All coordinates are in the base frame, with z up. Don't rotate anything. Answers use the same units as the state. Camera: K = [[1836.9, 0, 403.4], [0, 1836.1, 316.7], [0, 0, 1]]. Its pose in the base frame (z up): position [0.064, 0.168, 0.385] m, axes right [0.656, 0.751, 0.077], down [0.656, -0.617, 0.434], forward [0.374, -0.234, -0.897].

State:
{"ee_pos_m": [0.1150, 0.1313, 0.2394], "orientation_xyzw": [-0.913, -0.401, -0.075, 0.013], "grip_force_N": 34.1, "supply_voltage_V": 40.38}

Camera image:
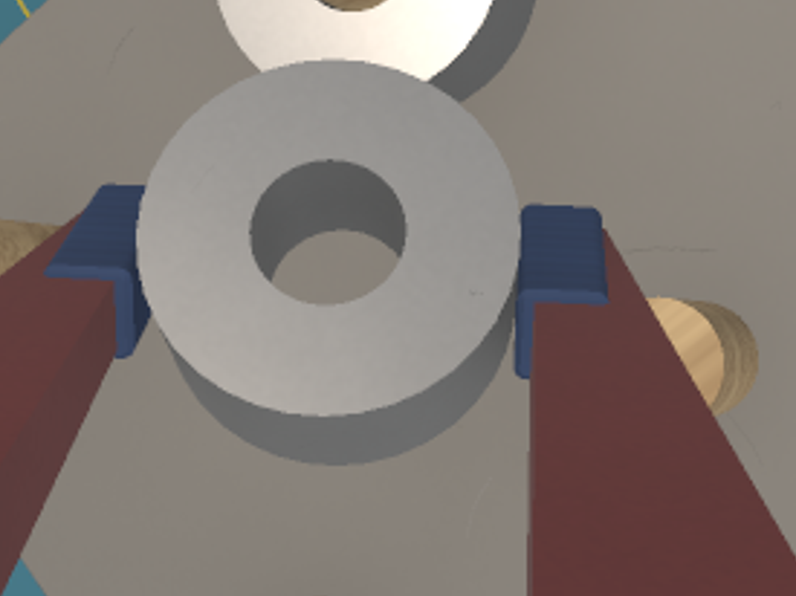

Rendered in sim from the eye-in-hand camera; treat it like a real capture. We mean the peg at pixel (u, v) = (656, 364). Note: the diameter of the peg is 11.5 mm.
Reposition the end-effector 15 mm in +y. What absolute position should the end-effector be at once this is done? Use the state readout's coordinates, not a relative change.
[0.1150, 0.1463, 0.2394]
